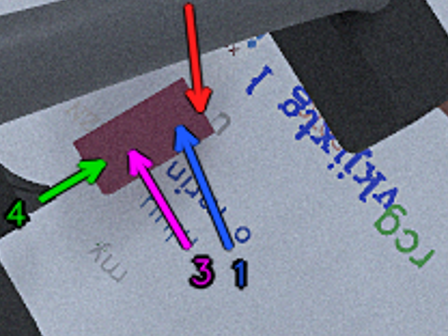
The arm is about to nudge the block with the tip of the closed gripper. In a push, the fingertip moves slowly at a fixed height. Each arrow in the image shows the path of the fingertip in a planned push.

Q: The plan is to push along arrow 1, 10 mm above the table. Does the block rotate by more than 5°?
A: Yes
